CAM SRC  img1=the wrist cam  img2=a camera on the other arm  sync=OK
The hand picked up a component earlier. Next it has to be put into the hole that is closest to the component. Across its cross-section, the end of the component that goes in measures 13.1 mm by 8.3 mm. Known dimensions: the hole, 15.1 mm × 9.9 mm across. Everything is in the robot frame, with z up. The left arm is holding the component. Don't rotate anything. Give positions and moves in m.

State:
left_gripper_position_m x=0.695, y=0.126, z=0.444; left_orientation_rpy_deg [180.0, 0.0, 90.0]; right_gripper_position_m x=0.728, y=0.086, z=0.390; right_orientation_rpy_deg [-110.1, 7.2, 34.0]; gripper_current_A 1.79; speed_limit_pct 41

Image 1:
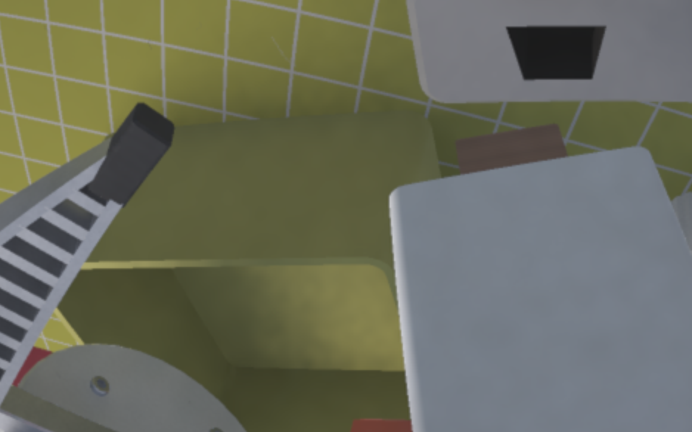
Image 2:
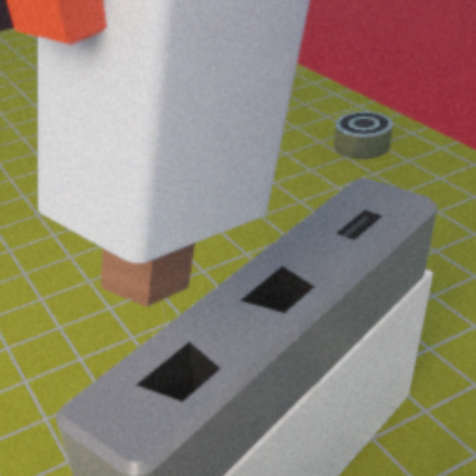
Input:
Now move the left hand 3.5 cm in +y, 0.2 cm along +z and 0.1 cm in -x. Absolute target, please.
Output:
x=0.694, y=0.161, z=0.446
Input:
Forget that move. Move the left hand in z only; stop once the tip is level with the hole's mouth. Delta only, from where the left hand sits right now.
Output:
x=0.000, y=0.000, z=-0.024
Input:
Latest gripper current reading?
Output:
1.79 A
